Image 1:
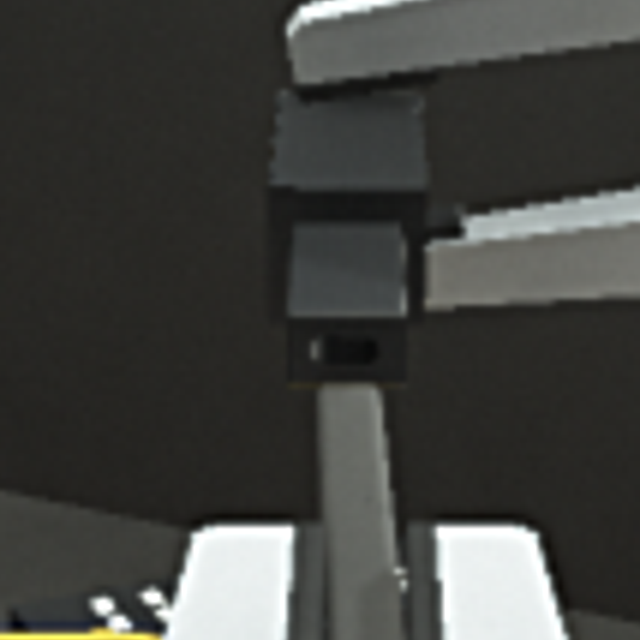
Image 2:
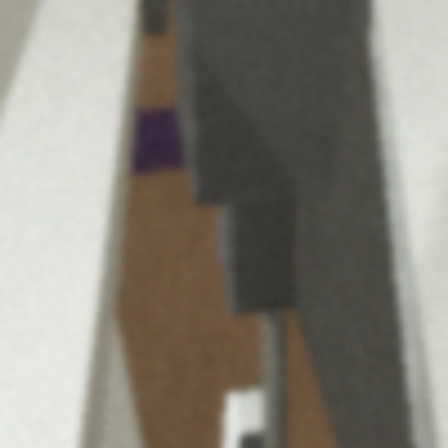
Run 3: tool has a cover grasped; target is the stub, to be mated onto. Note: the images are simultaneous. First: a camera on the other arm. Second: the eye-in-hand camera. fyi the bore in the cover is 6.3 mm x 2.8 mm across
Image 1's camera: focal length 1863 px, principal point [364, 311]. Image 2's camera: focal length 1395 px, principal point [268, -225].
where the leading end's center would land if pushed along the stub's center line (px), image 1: [348, 377]
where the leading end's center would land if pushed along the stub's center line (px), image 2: [256, 310]
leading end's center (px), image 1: [346, 350]
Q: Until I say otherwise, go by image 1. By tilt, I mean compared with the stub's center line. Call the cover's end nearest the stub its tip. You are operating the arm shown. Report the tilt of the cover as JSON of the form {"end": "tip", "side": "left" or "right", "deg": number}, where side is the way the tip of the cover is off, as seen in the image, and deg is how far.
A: {"end": "tip", "side": "left", "deg": 2}
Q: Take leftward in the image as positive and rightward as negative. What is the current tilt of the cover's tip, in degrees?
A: 2°
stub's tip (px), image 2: [273, 307]
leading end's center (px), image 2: [256, 277]
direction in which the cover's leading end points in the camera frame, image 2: [0.00, 0.88, 0.47]
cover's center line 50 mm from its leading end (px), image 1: [347, 150]
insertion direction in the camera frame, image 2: [0.01, 0.90, 0.44]
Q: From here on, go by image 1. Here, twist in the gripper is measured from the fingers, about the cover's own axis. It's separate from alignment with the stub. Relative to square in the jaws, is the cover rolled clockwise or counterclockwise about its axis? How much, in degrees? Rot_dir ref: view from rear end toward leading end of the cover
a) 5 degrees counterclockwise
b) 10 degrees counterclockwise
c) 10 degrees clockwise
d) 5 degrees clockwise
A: b
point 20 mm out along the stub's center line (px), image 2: [272, 176]
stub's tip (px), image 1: [348, 397]
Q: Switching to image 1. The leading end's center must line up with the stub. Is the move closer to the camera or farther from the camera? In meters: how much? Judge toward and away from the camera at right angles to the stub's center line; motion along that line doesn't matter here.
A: farther, 0.0021 m
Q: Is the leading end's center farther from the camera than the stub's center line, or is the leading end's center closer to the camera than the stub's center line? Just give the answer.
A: closer
